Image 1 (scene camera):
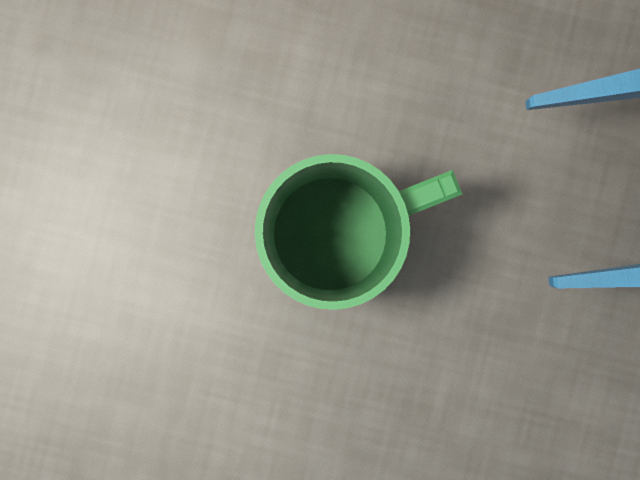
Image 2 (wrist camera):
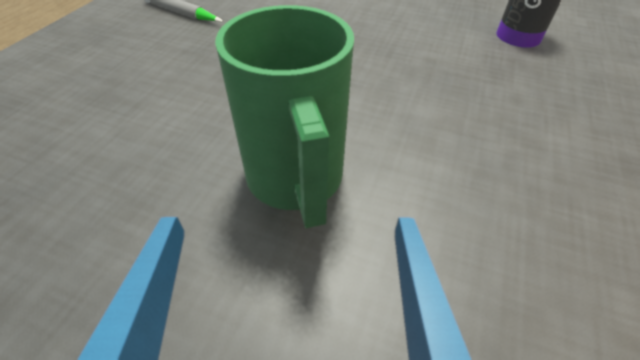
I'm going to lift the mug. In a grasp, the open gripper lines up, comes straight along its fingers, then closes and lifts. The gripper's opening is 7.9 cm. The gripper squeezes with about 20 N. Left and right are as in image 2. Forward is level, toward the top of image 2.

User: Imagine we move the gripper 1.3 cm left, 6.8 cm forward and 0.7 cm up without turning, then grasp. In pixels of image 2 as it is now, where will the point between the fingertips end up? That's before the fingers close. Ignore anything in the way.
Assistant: [268, 96]

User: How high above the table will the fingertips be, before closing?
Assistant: 8.6 cm

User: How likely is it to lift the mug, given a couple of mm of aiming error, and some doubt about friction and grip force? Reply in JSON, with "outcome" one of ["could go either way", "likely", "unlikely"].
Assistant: {"outcome": "likely"}

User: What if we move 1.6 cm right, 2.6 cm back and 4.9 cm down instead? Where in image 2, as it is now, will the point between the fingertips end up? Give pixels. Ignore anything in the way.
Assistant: [330, 339]

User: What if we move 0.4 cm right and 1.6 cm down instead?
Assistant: [302, 245]

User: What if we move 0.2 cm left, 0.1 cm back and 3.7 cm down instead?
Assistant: [288, 272]

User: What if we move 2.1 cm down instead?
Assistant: [291, 253]

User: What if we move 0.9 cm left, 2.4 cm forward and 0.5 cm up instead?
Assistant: [269, 166]

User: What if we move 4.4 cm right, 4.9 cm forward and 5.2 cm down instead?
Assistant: [377, 202]

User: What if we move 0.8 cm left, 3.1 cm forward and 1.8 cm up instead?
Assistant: [270, 129]

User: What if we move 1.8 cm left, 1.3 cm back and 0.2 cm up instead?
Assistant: [233, 252]
